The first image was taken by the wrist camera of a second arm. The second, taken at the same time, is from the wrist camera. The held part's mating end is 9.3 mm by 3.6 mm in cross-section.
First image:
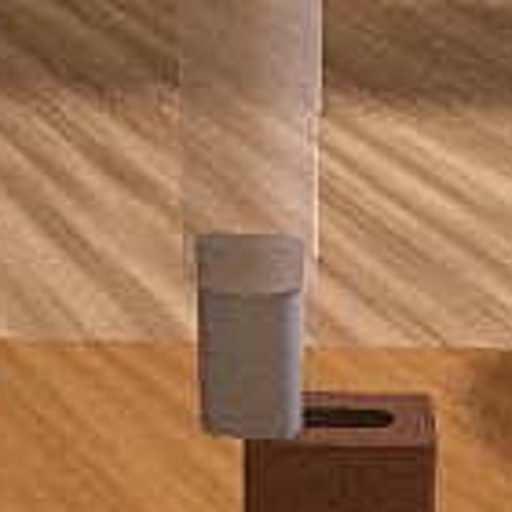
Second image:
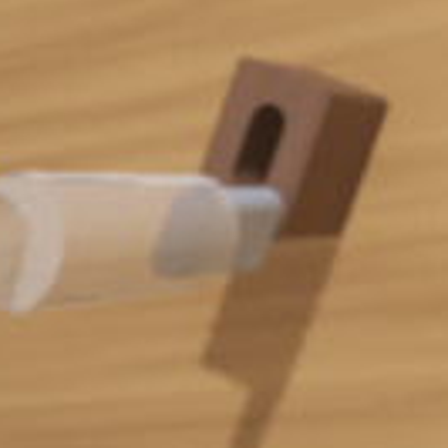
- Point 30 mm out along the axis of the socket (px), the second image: (112, 138)
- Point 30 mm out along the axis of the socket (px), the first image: (347, 100)
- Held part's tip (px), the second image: (260, 229)
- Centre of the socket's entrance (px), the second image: (259, 147)

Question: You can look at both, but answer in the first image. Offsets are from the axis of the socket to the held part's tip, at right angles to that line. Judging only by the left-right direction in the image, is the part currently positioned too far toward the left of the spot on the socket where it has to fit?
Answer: Yes

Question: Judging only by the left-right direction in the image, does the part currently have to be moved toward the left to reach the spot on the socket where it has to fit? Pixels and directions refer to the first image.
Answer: No
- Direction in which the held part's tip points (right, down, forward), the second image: [0.47, 0.00, 0.88]
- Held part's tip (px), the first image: (250, 430)
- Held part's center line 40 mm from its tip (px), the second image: (47, 241)

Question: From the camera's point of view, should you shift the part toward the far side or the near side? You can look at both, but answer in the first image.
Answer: The far side
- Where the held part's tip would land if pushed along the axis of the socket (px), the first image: (250, 432)
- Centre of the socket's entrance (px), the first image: (340, 418)

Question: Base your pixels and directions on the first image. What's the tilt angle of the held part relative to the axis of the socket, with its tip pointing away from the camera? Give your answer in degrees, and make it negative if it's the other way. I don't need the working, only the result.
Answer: -0.5

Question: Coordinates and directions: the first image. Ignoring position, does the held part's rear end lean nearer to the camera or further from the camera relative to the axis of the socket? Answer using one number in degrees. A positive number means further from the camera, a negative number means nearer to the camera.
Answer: +0.5
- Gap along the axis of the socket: 0.2 mm
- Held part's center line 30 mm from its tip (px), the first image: (249, 107)
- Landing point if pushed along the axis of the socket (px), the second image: (261, 229)

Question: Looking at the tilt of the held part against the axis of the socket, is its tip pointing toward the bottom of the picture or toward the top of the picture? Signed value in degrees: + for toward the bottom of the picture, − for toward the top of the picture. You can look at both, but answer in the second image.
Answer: 0.0
